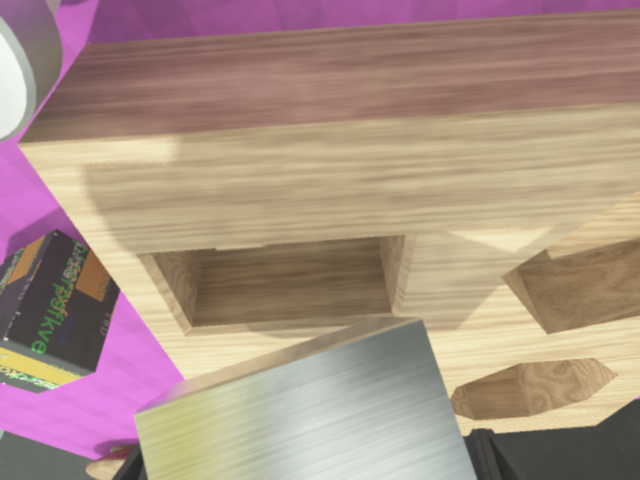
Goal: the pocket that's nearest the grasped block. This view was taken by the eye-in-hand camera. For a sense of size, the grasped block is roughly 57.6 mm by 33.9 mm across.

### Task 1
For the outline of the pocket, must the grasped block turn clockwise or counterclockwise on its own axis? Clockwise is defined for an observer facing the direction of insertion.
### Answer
Counterclockwise
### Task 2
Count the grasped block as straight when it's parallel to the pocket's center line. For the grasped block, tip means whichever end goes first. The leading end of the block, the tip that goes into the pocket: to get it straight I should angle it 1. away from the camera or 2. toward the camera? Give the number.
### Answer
1
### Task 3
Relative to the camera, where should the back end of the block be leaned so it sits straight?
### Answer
Toward the camera
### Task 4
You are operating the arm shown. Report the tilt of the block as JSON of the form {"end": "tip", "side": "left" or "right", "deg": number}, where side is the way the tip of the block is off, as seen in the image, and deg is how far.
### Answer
{"end": "tip", "side": "left", "deg": 16}
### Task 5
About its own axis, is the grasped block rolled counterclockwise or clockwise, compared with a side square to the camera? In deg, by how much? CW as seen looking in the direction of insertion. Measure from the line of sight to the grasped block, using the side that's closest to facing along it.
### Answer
0 deg
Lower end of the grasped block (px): (283, 353)
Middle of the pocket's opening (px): (286, 292)
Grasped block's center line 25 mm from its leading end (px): (315, 463)
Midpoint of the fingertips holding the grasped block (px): (319, 437)
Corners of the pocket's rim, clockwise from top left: (147, 258), (407, 240), (392, 318), (190, 333)
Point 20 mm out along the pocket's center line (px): (286, 366)
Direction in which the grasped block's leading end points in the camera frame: [-0.29, -0.94, 0.15]
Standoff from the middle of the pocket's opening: 16.9 mm
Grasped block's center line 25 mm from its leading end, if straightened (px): (284, 474)
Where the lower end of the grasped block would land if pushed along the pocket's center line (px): (283, 292)
